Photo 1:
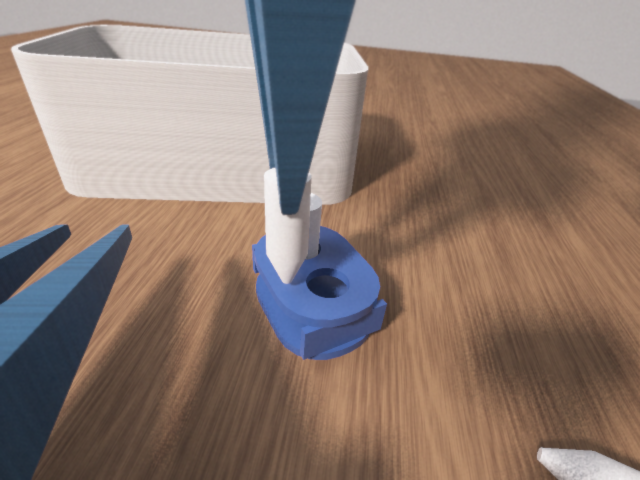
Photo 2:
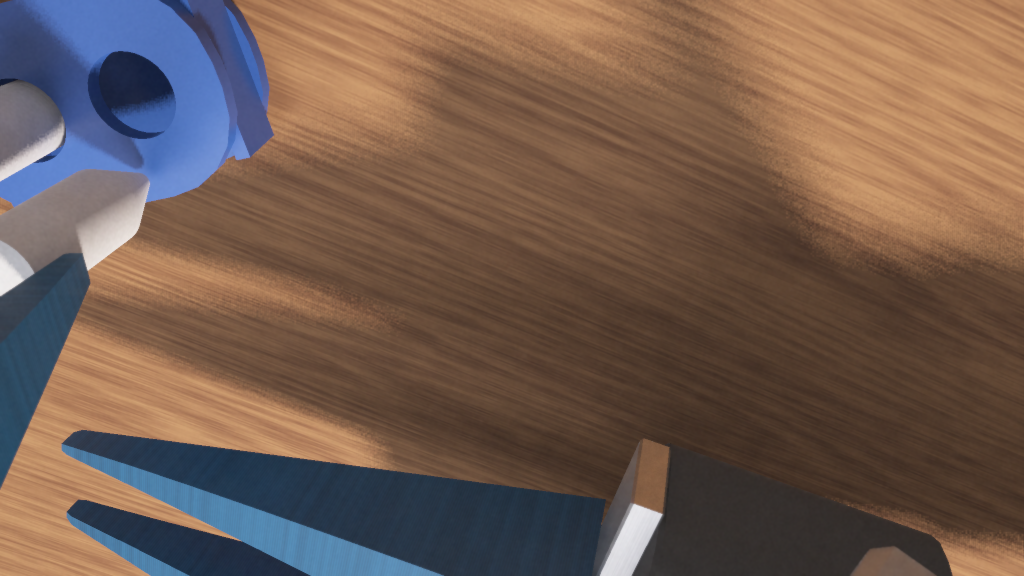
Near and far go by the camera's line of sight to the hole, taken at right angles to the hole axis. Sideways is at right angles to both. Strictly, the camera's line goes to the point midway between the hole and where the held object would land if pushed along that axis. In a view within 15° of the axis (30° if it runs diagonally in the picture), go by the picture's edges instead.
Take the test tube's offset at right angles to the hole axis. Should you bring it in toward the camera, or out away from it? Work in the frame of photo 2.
In toward the camera

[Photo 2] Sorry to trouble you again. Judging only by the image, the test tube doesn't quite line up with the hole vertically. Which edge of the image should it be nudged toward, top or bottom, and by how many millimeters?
Top, 13.7 mm

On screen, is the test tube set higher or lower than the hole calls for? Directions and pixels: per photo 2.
lower

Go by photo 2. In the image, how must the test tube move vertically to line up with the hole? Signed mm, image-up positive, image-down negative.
+13.7 mm

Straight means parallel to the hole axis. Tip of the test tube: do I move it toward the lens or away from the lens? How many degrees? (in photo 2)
Away from the lens, 3°

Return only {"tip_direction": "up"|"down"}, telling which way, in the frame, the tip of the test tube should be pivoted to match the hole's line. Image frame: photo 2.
{"tip_direction": "up"}

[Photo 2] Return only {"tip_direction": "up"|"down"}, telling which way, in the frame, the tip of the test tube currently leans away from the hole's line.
{"tip_direction": "down"}
